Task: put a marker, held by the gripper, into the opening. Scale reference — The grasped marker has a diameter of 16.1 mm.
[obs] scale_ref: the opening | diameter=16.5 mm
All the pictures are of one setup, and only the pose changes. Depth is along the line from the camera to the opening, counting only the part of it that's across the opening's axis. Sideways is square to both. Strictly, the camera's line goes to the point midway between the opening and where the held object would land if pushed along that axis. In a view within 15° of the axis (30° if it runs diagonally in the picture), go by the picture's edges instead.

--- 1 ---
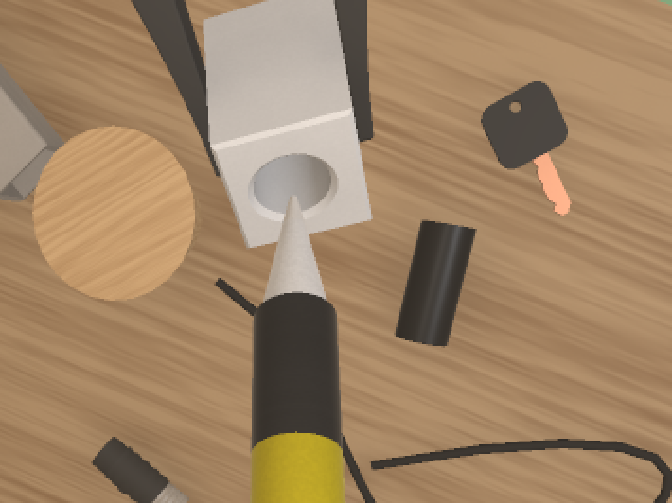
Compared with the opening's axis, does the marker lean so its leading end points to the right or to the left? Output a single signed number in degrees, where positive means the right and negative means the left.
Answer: 4
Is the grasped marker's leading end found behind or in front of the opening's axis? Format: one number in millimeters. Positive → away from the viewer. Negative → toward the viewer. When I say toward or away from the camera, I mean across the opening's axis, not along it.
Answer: 0.2
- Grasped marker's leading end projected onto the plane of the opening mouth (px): x=292, y=190

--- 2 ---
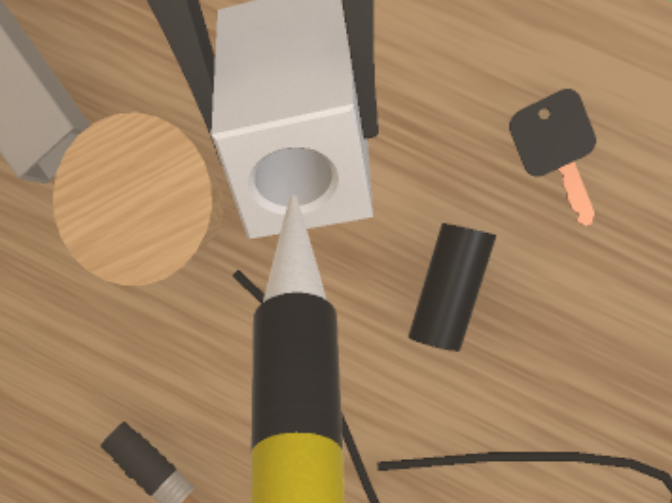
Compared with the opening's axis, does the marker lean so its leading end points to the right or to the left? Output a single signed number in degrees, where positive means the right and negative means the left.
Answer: 0
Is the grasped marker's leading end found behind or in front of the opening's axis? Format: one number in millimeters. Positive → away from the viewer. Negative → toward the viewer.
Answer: 0.0
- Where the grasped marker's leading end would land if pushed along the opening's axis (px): x=293, y=182

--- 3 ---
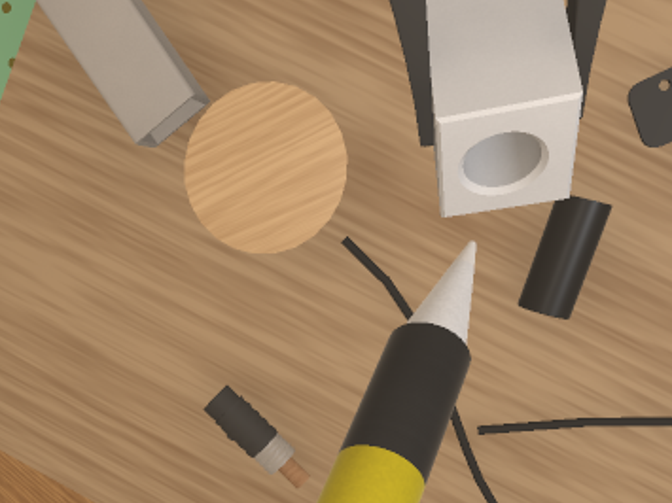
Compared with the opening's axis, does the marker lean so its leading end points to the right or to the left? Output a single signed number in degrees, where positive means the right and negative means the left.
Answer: 18
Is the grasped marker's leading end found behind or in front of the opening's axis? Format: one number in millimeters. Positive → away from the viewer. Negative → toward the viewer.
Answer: -3.3
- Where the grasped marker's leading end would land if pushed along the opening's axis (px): x=462, y=163

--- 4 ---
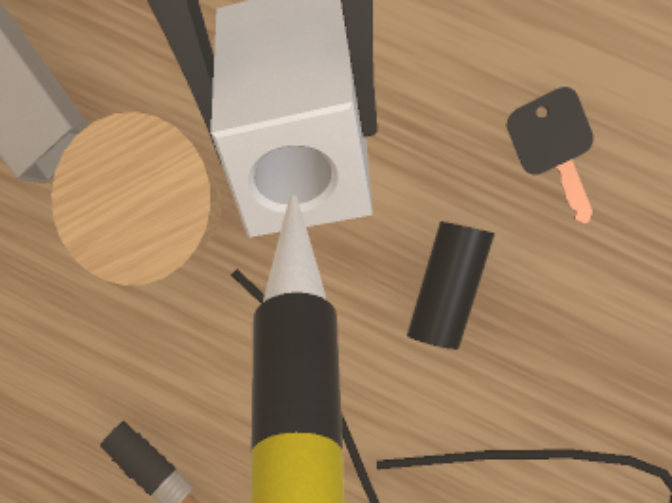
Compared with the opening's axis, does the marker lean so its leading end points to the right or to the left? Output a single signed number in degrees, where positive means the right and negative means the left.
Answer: 0
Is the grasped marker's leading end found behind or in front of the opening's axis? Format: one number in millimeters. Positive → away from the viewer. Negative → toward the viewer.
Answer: 0.0
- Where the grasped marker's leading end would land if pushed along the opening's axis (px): x=292, y=180
